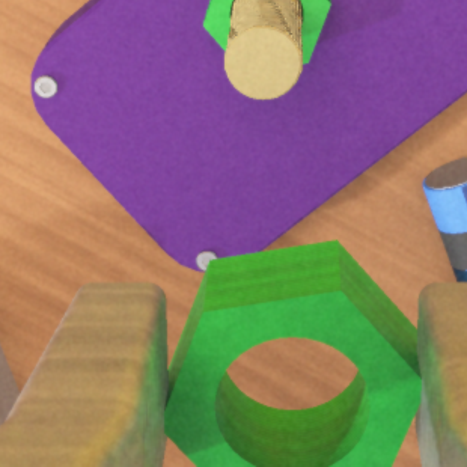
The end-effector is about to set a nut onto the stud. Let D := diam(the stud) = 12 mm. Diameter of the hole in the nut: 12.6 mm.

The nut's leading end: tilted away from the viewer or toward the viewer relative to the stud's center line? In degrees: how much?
1 deg toward
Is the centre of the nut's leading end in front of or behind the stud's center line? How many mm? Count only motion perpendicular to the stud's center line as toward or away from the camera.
0.4 mm behind
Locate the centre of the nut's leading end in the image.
x=292, y=346
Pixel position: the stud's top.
x=263, y=63
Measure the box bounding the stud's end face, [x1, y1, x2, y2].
[225, 26, 301, 100]
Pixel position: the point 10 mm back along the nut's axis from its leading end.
x=292, y=405
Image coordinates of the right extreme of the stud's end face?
x=301, y=65
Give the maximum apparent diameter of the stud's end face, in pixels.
77
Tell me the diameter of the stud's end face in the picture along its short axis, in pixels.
73
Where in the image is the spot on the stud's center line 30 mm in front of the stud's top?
x=258, y=127
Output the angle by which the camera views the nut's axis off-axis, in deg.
28
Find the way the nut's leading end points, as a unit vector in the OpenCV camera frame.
[0.00, -0.31, 0.95]
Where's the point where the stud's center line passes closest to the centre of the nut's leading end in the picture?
x=243, y=341
